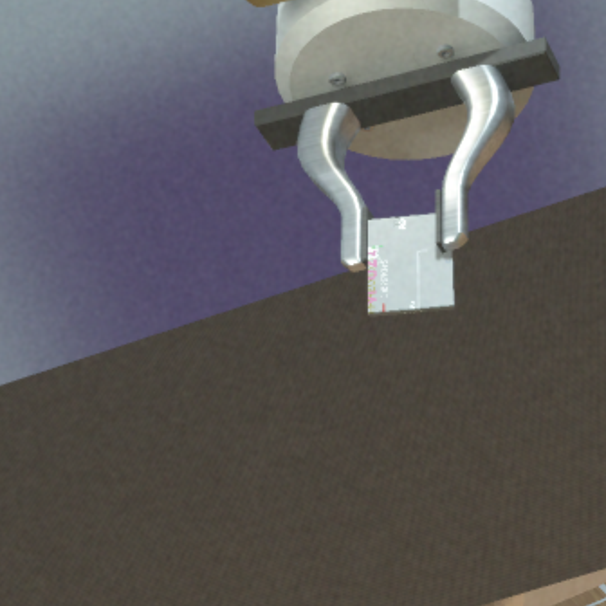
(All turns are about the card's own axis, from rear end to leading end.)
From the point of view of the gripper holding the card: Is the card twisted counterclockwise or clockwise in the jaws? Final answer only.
counterclockwise
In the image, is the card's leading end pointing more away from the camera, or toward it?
toward
